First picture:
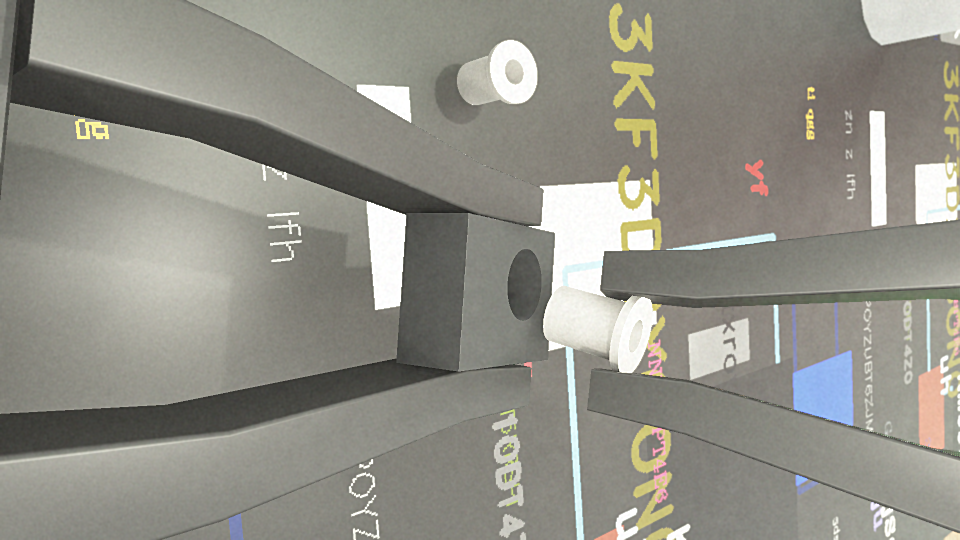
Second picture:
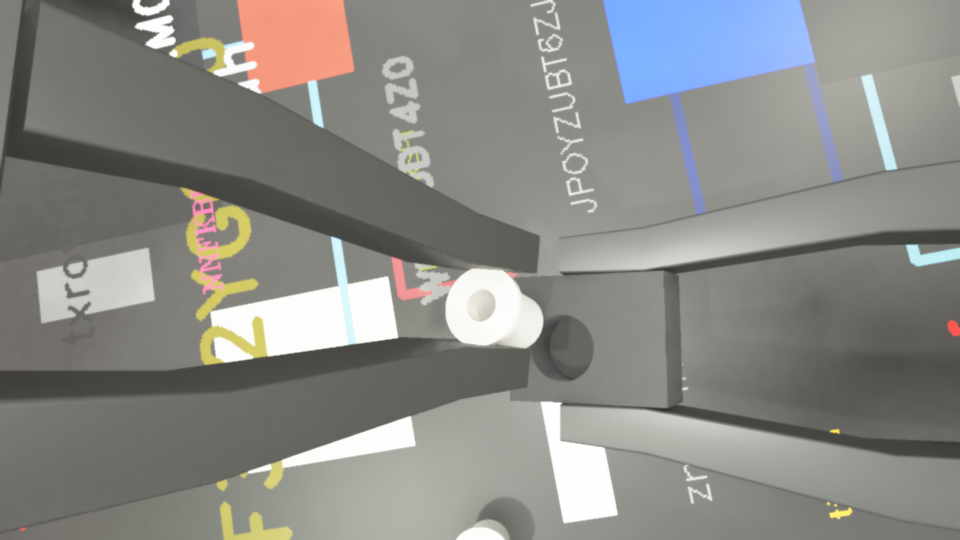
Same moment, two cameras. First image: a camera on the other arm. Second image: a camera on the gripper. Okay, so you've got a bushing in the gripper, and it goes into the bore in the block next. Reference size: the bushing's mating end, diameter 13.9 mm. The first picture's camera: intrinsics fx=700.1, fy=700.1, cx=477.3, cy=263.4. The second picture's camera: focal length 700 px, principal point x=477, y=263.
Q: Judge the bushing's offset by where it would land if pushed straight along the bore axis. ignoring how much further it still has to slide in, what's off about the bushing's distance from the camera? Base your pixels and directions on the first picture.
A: it's too far
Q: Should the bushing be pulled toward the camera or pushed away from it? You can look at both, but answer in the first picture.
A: pulled
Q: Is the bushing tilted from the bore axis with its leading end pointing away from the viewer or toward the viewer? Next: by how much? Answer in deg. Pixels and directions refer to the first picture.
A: 1° away
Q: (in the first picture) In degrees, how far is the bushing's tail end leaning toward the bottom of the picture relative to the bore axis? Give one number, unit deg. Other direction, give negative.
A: 11
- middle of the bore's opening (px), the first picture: x=525, y=284
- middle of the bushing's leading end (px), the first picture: x=557, y=313
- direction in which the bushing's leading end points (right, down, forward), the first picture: [-0.82, -0.22, 0.54]
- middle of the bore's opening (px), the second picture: x=561, y=348
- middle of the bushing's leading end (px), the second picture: x=517, y=322
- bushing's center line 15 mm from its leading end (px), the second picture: x=491, y=310
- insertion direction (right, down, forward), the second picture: [0.48, 0.09, 0.87]
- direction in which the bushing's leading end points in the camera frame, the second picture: [0.46, 0.27, 0.85]
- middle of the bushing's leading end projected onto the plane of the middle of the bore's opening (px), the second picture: x=523, y=322
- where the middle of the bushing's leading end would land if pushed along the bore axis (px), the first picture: x=543, y=312
